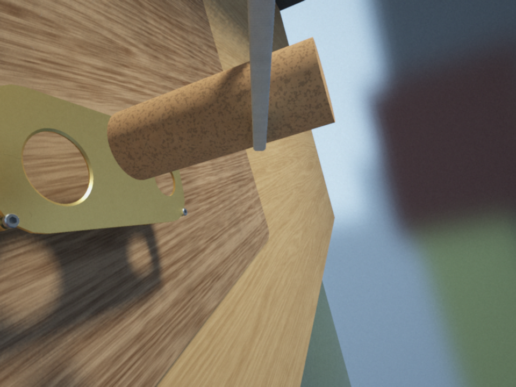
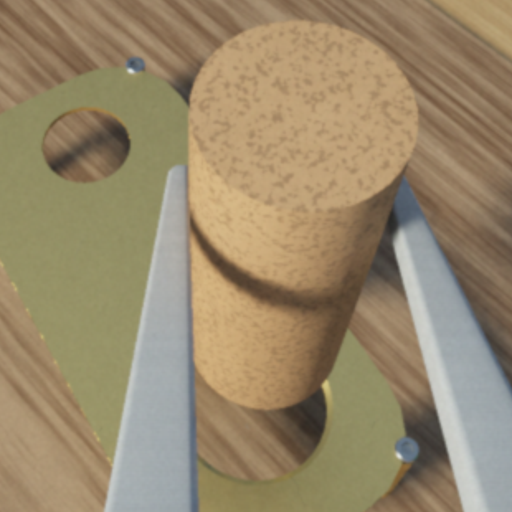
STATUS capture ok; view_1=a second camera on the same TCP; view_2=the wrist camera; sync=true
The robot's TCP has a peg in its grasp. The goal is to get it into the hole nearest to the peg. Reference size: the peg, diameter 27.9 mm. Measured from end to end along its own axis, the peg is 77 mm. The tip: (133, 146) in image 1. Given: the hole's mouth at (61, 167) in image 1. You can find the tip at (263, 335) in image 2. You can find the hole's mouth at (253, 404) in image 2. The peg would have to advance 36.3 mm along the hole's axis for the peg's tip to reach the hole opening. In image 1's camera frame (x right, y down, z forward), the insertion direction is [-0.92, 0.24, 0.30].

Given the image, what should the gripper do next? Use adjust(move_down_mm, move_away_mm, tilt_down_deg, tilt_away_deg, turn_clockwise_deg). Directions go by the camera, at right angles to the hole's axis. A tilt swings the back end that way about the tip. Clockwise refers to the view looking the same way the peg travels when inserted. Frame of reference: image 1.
adjust(-1.5, -1.2, 0, 0, 0)
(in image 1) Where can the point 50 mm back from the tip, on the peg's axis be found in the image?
(249, 106)
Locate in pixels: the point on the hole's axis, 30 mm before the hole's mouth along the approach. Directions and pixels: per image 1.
(117, 147)
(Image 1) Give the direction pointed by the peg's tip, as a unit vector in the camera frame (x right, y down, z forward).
[-0.92, 0.24, 0.30]
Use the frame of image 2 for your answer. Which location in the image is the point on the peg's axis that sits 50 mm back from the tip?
(285, 211)
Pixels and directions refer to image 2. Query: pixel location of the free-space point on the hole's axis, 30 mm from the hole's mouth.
(262, 356)
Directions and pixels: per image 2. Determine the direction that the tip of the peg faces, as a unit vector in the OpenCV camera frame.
[0.03, 0.52, 0.85]
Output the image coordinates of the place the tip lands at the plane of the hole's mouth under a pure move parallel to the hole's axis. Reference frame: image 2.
(252, 395)
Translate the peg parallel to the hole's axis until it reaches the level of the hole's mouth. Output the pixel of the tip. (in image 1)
(64, 169)
